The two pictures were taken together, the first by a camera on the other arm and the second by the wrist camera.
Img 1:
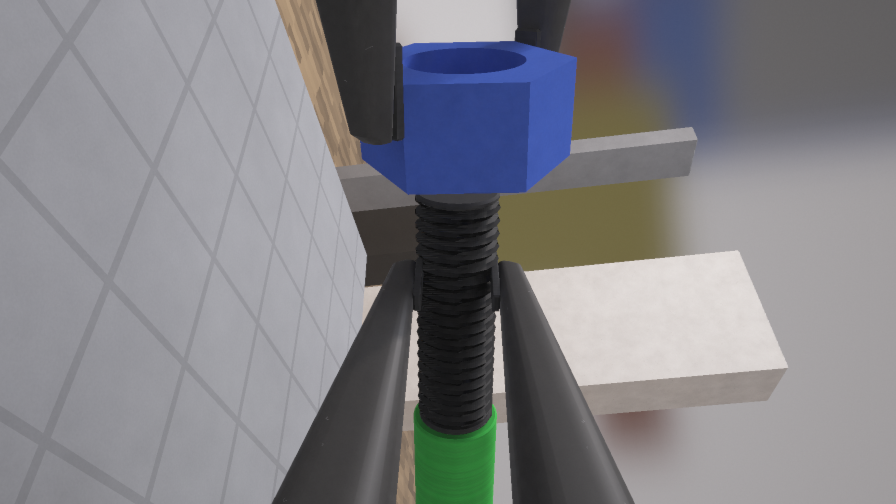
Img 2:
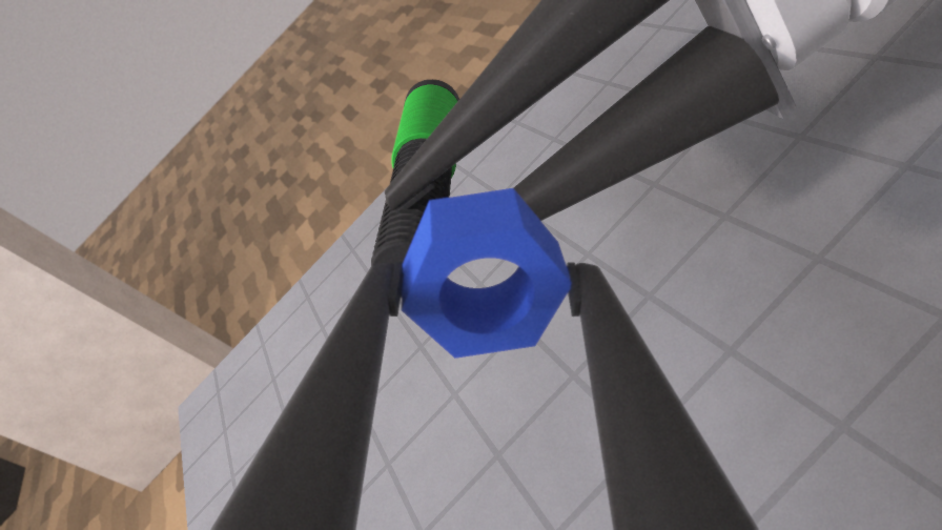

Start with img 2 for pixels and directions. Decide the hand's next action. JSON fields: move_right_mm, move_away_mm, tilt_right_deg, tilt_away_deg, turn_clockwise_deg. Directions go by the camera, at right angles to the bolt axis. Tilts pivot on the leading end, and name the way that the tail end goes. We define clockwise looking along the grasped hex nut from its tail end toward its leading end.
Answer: {"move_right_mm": -21.5, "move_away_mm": 22.5, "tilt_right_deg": -5, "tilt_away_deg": 2, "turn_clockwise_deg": 0}
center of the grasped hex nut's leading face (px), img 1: (465, 158)
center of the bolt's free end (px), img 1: (457, 190)
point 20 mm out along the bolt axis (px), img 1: (458, 116)
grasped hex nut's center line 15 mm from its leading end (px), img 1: (464, 87)
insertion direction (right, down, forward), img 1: [-0.01, 0.91, 0.41]
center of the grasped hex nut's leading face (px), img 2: (480, 253)
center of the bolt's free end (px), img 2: (406, 272)
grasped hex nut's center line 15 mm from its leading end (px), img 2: (485, 285)
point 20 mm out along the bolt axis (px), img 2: (399, 313)
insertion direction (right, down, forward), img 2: [0.01, -0.61, 0.79]
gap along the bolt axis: 17.2 mm
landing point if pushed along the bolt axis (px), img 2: (480, 220)
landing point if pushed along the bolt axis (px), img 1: (464, 233)
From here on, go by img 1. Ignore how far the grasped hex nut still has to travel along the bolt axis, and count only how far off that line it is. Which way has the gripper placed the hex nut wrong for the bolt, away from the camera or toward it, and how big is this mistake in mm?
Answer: Toward the camera, 31.1 mm.
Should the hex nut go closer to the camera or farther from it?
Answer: Farther
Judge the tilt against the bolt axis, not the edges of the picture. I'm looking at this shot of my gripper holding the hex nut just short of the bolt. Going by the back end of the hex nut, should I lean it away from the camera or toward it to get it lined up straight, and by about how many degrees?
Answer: Away from the camera, 5°
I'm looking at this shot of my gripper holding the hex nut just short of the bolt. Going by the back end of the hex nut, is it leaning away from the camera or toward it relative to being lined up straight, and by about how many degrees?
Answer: Toward the camera, 5°
